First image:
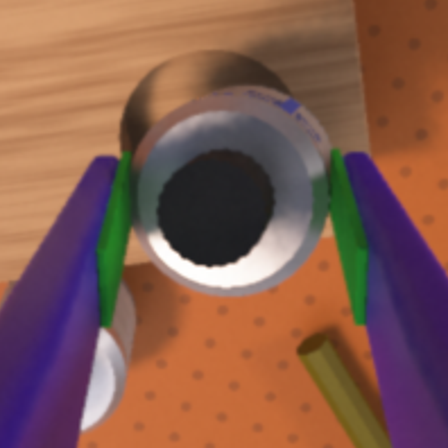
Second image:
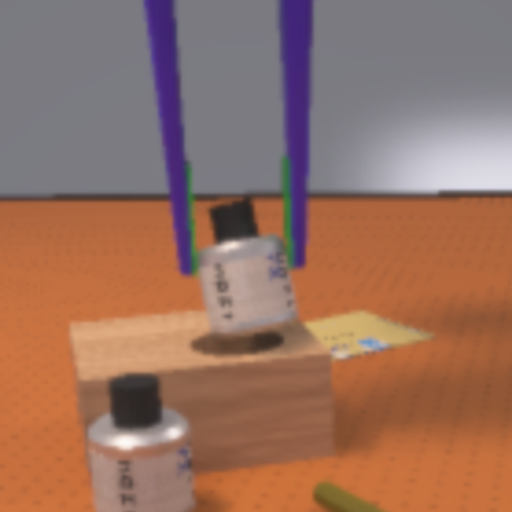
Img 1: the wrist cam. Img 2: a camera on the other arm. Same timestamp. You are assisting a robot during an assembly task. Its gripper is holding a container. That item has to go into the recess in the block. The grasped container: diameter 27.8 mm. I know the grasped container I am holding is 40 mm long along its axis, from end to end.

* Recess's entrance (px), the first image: [211, 139]
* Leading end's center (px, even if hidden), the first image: [249, 171]
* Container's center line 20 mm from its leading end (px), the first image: [232, 190]
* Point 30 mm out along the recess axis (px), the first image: [208, 208]
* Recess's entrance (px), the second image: [237, 342]
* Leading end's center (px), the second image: [256, 330]
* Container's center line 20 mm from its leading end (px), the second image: [243, 268]
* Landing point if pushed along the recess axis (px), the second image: [256, 344]
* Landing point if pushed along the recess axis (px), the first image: [248, 162]

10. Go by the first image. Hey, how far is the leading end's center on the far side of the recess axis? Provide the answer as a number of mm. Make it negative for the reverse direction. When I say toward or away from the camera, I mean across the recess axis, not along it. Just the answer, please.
4.0

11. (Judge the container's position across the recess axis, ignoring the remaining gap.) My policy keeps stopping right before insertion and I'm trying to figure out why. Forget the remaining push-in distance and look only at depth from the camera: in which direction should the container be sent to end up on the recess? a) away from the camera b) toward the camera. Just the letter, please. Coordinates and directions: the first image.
b

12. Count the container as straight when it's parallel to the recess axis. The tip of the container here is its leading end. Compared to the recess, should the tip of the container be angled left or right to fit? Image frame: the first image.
Left.

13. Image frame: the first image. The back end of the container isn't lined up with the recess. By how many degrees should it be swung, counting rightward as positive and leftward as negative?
+7.8°

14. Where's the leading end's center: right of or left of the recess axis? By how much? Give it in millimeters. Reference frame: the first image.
6.0 mm right

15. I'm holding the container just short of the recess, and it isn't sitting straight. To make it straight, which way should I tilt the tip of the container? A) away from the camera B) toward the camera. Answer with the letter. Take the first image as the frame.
B

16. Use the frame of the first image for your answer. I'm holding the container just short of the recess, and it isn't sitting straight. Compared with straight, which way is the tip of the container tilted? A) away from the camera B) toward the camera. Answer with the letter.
A
